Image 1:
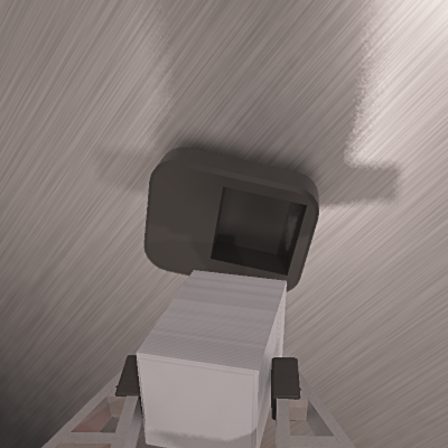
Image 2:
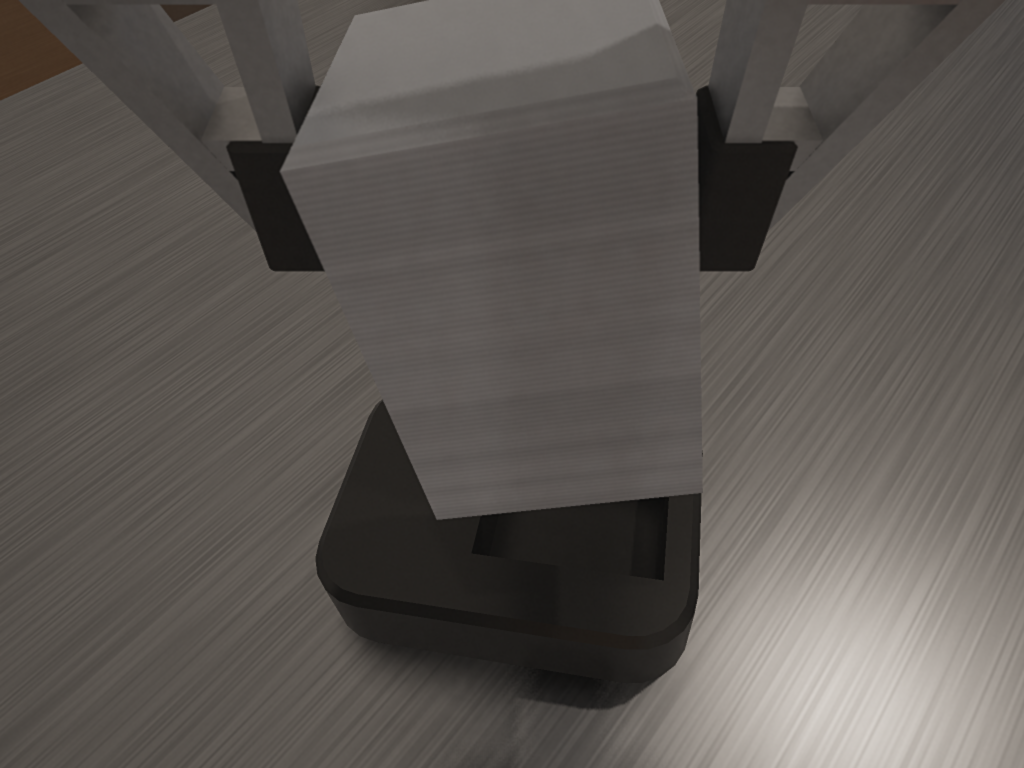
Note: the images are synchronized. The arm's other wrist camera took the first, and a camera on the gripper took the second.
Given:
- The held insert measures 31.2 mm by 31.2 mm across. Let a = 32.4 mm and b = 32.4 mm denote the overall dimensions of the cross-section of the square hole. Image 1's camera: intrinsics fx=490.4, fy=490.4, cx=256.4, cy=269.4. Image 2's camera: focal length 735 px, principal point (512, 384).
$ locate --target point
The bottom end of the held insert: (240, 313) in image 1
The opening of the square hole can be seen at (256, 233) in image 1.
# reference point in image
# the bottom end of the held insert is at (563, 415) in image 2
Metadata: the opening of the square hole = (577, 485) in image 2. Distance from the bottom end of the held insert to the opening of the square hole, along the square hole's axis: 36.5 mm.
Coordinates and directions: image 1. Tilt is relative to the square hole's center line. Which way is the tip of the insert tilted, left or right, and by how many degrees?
Right, 7.2 degrees

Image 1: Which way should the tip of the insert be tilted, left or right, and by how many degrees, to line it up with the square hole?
Left, 7.2 degrees

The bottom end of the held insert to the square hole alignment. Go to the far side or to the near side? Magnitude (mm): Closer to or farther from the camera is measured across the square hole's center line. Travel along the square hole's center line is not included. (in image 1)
13 mm to the near side

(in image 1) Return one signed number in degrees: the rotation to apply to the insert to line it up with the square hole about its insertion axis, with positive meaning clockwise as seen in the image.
10.7

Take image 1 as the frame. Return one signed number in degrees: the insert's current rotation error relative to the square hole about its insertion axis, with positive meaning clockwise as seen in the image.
-10.7

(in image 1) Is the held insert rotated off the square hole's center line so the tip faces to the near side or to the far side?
Far side

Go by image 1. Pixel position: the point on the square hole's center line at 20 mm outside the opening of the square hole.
(251, 258)

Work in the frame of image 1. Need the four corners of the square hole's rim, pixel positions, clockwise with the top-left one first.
(222, 186), (307, 205), (287, 275), (210, 258)

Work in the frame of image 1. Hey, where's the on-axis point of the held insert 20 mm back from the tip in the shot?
(225, 347)

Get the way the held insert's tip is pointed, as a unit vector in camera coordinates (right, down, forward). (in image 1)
[0.20, -0.44, 0.87]

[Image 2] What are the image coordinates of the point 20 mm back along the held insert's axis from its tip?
(538, 297)

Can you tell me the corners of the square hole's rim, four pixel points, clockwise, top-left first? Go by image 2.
(507, 406), (673, 423), (663, 580), (471, 553)

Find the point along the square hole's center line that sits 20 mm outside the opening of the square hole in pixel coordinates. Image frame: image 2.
(577, 417)

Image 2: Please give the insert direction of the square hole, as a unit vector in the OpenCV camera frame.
[0.08, 0.65, 0.76]

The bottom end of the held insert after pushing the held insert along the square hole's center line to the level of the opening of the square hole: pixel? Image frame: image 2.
(568, 547)

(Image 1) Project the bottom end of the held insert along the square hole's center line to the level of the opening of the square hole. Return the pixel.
(250, 259)
